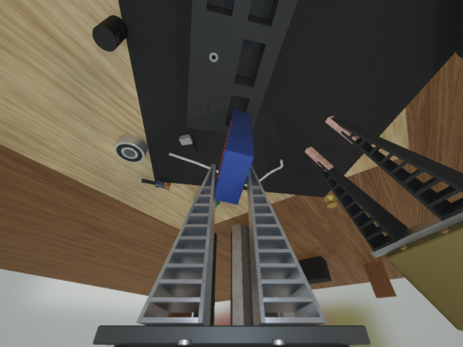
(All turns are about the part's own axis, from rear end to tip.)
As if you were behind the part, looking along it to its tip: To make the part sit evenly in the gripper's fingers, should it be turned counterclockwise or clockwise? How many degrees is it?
14.4° counterclockwise
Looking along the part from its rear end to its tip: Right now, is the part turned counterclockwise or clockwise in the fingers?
clockwise
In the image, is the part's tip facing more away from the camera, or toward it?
away
